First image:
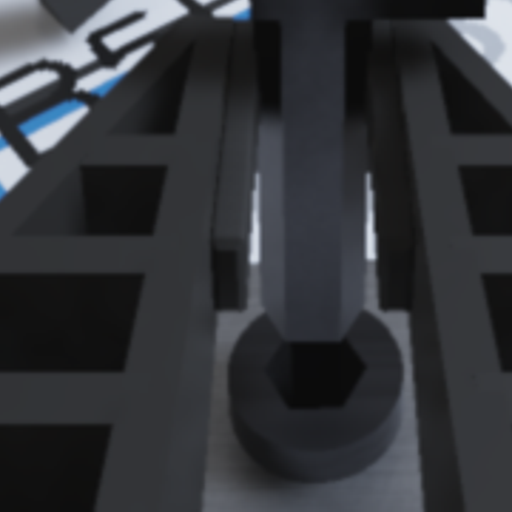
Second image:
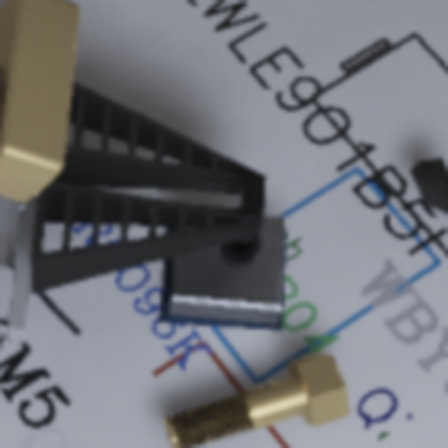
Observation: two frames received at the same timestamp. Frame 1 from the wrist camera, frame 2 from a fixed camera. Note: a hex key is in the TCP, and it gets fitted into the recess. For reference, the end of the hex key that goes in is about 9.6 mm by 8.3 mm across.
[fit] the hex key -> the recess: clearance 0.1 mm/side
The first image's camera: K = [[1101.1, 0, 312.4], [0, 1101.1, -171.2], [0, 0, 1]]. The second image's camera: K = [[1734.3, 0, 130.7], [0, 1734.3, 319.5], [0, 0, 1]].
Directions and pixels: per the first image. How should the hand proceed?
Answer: It's lined up and straight, so slide it straight in.
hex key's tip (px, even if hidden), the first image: (312, 308)
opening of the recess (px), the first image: (315, 368)
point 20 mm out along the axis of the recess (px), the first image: (308, 207)
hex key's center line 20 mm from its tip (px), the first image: (312, 135)
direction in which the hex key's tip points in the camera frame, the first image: [0.00, 0.91, 0.42]
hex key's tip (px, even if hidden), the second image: (242, 233)
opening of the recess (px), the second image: (239, 243)
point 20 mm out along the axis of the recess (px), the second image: (246, 218)
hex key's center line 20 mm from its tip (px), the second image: (248, 210)
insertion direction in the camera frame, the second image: [-0.06, 0.43, 0.90]
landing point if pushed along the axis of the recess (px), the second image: (239, 243)
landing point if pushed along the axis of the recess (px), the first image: (315, 368)

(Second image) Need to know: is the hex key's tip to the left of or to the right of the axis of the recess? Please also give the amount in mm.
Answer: 0.1 mm left
